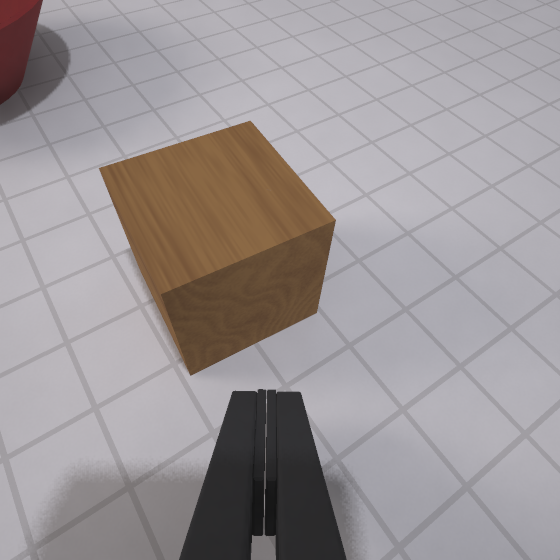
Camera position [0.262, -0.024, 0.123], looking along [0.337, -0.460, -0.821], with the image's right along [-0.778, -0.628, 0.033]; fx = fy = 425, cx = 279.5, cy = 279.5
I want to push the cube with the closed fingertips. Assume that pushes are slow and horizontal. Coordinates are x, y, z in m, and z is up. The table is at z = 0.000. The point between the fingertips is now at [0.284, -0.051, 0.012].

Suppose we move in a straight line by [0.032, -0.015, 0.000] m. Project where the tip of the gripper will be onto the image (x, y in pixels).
[217, 305]

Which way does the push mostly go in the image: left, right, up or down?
up

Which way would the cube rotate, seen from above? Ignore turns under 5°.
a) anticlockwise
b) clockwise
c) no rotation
b
